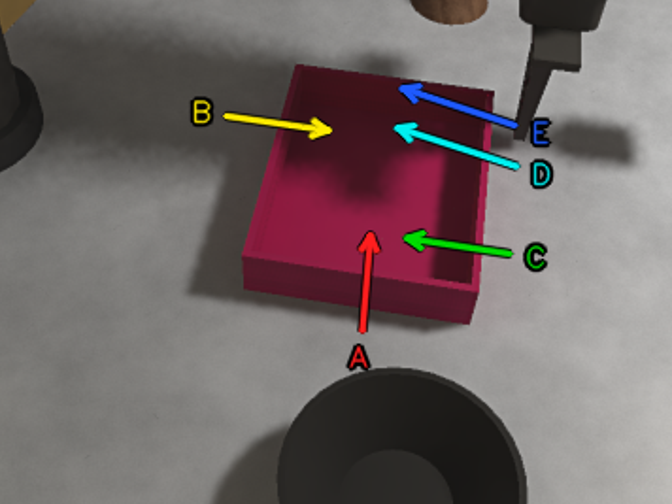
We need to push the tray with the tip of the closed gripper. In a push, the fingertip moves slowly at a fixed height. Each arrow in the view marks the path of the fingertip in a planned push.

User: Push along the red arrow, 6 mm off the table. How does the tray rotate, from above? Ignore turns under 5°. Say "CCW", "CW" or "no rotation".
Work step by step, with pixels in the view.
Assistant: The push goes from (362, 330) to (370, 235).
In the view, it goes mostly up.
The center of mass is at (375, 191).
The push's line passes through the center of mass.
Pushing up, through the center of mass, slides it with almost no turn.
Answer: no rotation
